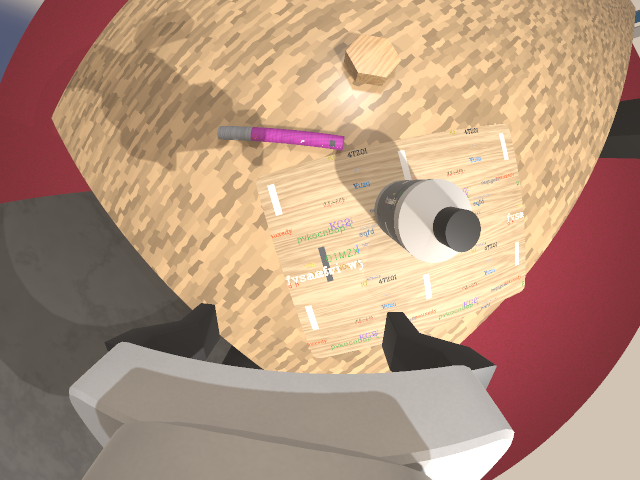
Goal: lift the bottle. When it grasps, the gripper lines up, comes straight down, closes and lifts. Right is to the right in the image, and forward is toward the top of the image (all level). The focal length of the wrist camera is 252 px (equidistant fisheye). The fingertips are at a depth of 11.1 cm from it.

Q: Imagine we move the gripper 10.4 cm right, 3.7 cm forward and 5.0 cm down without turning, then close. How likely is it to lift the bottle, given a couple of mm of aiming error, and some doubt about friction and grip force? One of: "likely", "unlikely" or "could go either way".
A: likely
